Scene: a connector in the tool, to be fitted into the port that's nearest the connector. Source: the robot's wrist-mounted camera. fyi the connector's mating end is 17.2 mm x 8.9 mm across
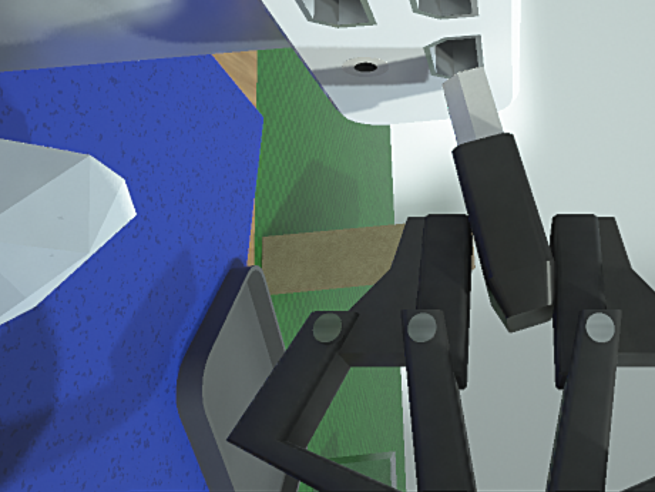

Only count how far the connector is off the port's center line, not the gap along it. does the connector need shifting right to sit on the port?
no
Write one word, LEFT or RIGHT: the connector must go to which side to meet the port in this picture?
LEFT
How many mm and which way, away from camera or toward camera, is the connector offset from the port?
3.3 mm away from the camera.
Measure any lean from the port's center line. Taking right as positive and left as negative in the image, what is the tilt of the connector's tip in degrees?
-10°
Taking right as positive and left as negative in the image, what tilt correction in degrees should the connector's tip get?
10°
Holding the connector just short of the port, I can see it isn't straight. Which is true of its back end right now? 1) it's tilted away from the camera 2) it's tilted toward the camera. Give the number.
2
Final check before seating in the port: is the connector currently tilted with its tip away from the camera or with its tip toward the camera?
It is tilted with its tip 8° away from the camera.
